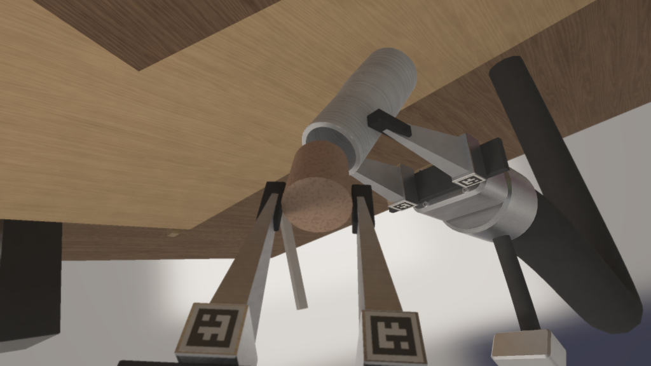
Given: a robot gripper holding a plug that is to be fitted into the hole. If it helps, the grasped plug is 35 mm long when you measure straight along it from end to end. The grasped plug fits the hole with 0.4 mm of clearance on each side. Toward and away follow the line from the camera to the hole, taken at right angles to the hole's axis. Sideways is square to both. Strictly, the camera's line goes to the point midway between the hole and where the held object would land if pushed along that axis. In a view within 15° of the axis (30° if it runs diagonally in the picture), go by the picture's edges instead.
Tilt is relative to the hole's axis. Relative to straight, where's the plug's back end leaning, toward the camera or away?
It's leaning toward the camera.

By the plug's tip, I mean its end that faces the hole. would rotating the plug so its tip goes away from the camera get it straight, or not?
no

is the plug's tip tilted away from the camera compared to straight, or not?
yes

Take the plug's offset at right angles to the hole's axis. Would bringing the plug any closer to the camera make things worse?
Yes

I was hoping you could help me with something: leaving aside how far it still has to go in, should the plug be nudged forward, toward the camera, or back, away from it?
back

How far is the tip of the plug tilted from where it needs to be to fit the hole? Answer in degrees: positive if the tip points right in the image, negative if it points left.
-17°
